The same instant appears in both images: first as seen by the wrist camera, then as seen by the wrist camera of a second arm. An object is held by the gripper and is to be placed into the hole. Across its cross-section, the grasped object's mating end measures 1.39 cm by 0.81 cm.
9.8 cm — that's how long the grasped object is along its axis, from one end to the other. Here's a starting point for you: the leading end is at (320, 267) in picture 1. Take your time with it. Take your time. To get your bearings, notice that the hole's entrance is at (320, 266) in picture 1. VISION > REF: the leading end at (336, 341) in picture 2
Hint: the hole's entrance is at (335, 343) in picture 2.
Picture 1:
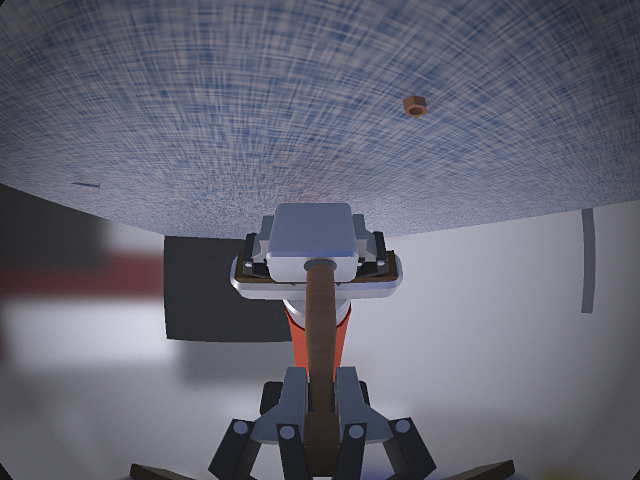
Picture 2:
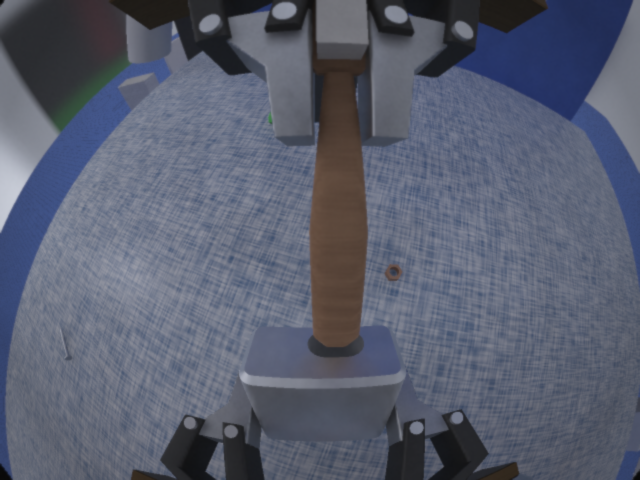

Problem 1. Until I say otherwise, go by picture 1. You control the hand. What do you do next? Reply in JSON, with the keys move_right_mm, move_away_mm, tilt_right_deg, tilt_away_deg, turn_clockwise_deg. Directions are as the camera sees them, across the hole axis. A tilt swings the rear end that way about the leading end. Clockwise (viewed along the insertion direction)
{"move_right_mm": 0.0, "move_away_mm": 0.0, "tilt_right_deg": 0, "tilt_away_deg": 0, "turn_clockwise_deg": 0}
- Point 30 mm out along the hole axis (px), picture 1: (320, 317)
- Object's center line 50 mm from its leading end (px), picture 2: (339, 170)
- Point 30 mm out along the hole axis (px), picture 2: (338, 256)
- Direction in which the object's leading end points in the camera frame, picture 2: [0.01, 0.93, 0.36]
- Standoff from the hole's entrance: 0.8 mm
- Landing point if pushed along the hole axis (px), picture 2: (335, 343)
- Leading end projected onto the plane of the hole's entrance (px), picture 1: (320, 266)
